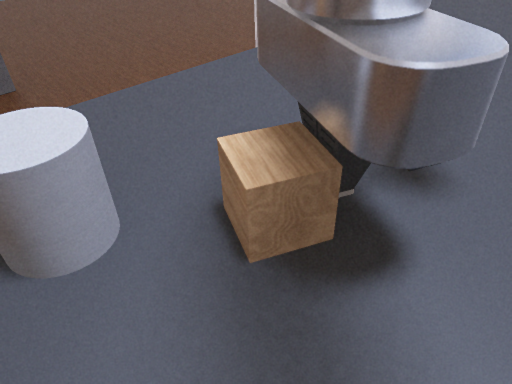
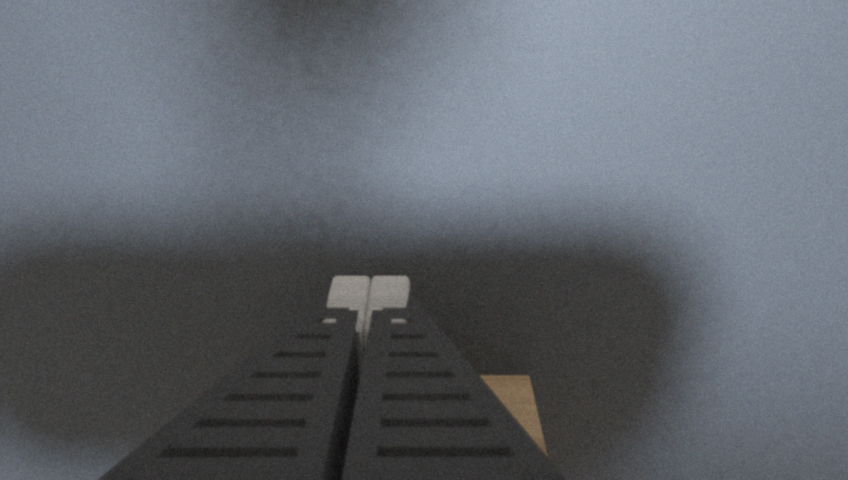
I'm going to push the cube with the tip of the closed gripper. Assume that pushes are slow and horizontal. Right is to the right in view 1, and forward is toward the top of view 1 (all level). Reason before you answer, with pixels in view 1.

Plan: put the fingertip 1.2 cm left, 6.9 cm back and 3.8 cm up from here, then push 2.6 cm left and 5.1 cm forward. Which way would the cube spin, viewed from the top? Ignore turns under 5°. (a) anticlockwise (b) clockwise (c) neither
Center of mass: (275, 189)
Path: (338, 221) to (273, 157)
The line of the push goes through the center of mass.
That leaves almost no lever to turn it.
Answer: c
